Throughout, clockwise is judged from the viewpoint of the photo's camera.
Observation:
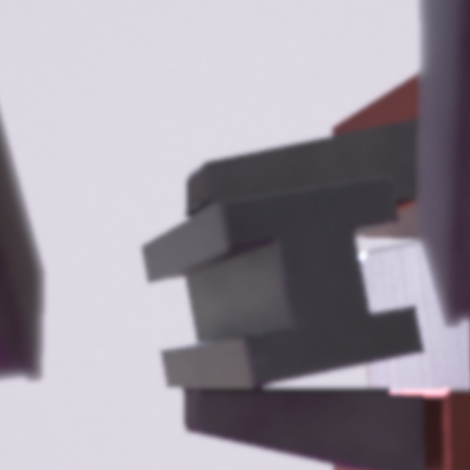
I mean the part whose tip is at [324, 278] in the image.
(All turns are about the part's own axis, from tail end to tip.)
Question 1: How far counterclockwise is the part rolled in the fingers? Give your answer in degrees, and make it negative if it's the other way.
12
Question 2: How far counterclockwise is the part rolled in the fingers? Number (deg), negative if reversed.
12
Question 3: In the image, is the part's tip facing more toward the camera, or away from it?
Toward
